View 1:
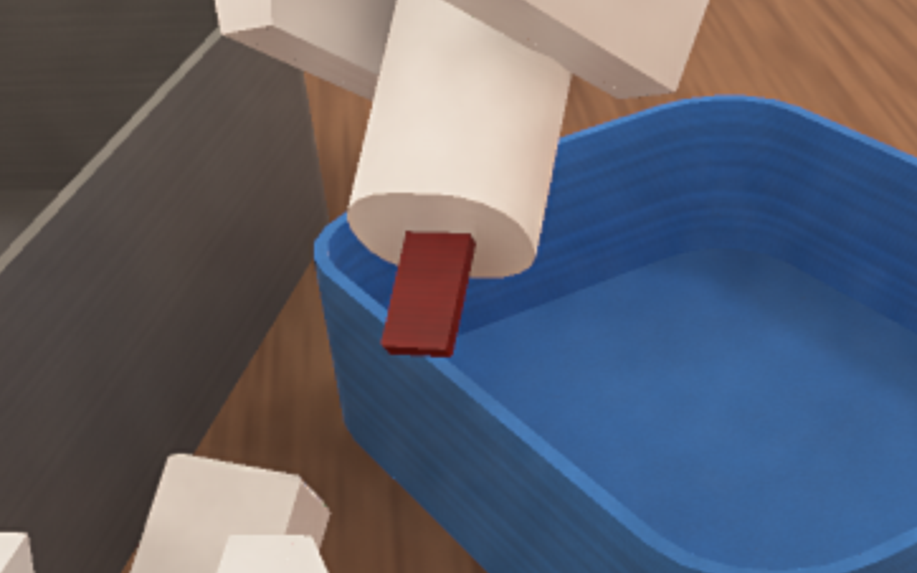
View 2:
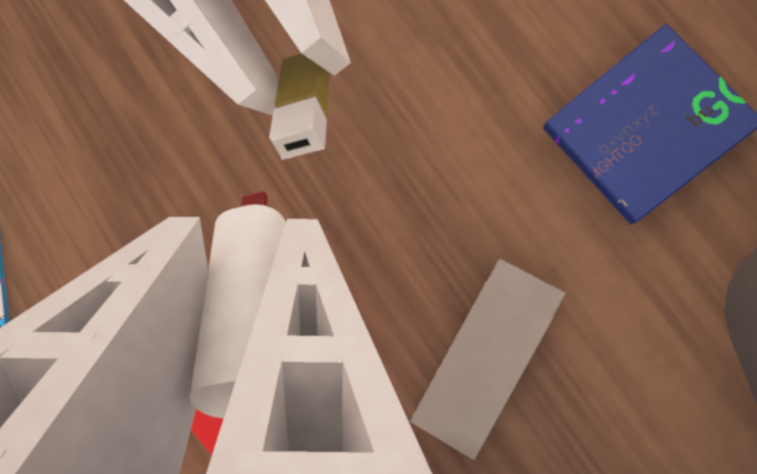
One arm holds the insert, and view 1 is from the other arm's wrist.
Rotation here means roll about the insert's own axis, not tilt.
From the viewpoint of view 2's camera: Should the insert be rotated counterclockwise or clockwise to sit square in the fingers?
Clockwise
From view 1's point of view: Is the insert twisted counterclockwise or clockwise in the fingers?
Clockwise
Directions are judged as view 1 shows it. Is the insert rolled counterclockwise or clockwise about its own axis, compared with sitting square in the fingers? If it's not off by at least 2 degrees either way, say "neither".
Clockwise
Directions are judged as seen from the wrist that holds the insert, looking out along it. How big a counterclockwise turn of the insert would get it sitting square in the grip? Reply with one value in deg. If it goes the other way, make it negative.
-16
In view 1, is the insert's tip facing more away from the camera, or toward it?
Toward
